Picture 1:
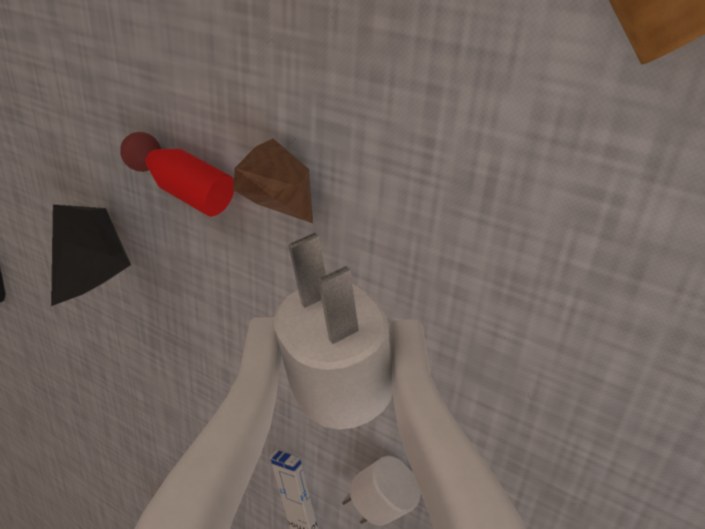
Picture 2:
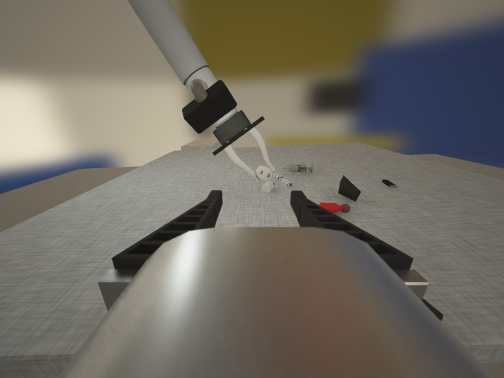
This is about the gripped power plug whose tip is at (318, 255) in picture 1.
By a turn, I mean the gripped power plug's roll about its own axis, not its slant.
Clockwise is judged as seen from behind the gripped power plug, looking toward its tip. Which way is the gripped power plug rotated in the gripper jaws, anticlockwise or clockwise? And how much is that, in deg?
30° clockwise
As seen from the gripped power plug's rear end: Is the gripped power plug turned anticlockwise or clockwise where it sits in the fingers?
clockwise
